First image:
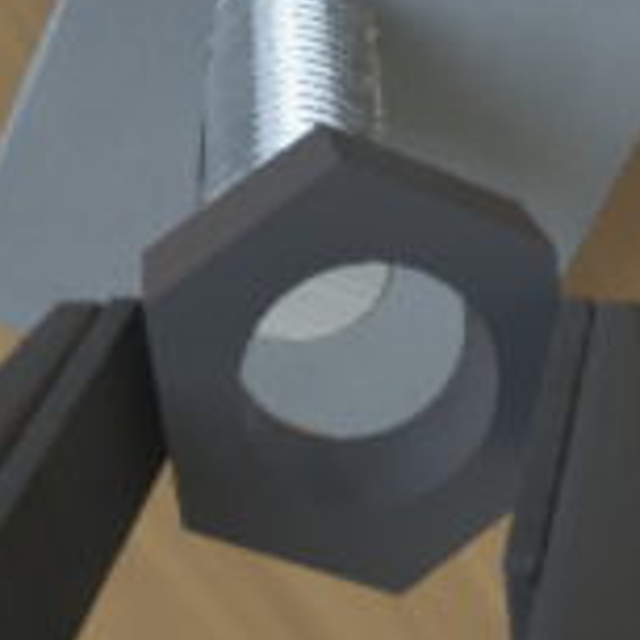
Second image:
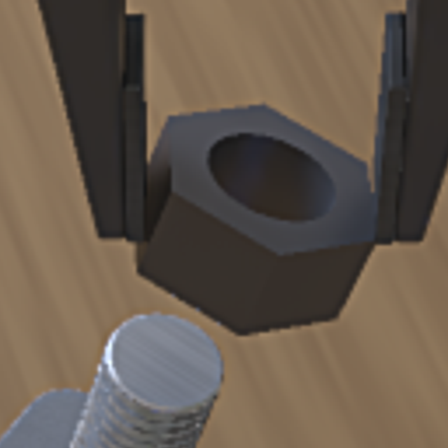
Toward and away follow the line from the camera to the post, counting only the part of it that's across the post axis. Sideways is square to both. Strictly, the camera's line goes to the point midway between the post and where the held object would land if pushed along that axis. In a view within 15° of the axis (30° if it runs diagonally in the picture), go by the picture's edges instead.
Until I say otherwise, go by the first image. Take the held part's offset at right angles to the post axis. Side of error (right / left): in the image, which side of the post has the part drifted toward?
Right
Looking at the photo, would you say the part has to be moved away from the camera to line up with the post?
Yes
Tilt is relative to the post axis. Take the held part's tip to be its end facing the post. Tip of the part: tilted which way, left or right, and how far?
5° to the left
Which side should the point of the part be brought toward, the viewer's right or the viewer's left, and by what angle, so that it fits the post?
The viewer's right, 5°
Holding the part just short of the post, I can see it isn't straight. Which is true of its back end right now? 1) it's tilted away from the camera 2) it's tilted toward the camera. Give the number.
2
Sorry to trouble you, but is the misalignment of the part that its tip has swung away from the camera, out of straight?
Yes
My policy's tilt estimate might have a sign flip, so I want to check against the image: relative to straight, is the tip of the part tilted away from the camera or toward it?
The tip is tilted away from the camera.
